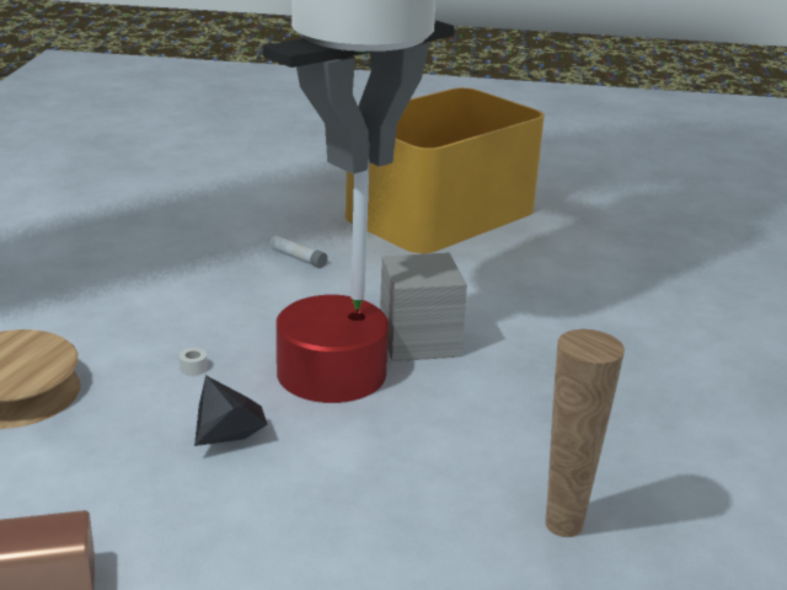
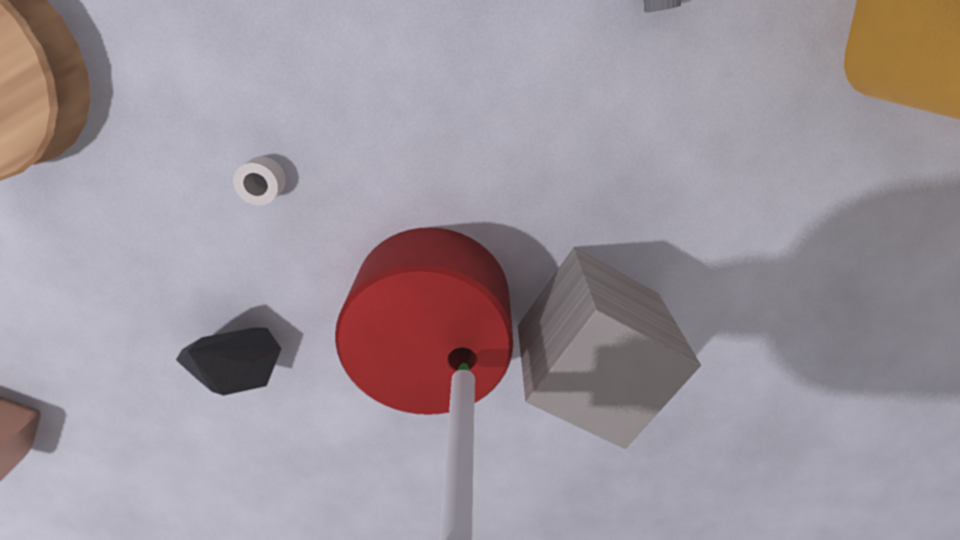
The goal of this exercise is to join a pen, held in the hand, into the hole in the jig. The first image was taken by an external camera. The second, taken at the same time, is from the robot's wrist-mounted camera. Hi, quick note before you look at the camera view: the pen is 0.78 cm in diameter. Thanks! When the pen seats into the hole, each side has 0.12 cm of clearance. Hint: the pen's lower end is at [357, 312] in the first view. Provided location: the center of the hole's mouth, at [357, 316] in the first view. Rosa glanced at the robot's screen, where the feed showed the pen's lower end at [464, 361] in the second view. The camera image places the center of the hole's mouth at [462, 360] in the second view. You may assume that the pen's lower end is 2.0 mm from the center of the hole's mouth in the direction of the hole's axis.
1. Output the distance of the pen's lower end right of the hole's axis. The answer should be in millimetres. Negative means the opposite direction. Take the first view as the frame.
0.1

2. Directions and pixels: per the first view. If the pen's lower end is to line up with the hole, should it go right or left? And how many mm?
0.1 mm left

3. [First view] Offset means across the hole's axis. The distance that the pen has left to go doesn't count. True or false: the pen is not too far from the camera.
False

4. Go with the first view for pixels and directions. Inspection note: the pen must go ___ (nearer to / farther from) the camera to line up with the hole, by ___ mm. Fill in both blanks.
Nearer to, 1.0 mm

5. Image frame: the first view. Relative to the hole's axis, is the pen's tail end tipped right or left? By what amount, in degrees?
0°

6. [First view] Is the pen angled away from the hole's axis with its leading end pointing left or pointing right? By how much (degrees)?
0°

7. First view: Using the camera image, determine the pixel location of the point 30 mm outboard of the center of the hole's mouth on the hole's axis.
[358, 269]

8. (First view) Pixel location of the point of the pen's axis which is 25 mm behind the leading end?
[358, 273]

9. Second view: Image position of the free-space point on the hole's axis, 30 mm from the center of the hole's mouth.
[459, 417]

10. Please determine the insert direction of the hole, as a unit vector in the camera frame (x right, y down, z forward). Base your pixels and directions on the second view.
[0.00, -0.42, 0.91]

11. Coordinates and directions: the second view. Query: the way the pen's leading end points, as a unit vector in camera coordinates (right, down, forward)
[0.00, -0.42, 0.91]

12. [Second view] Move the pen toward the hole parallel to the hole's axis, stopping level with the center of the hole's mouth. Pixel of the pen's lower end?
[464, 358]

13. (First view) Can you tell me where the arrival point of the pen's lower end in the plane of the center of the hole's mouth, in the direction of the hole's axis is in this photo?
[357, 315]

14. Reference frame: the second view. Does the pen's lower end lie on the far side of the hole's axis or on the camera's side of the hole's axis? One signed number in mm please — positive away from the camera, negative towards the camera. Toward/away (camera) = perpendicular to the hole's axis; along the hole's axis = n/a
-0.8
